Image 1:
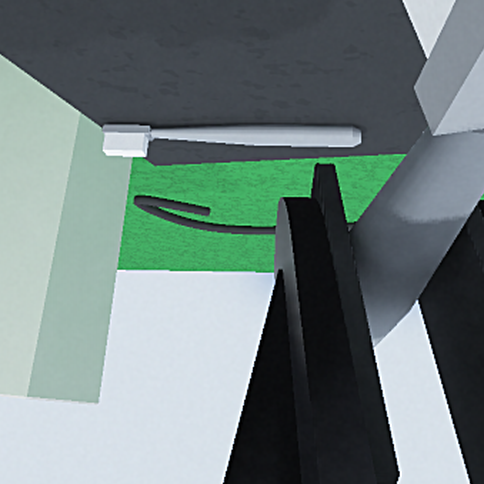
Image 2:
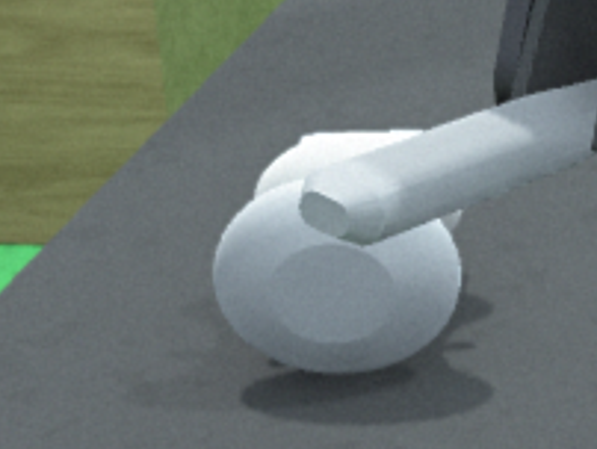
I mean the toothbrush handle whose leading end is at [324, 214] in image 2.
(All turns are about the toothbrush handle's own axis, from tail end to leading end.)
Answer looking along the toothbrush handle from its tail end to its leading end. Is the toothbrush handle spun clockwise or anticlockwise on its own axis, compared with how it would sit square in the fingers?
Anticlockwise
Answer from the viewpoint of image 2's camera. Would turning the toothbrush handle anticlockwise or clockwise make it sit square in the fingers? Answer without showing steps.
Anticlockwise
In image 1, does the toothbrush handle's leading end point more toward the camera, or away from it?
Away
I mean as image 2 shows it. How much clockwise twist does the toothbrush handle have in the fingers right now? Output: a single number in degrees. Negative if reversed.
9
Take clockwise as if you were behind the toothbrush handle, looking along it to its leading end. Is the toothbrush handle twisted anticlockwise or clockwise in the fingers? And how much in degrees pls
9° anticlockwise
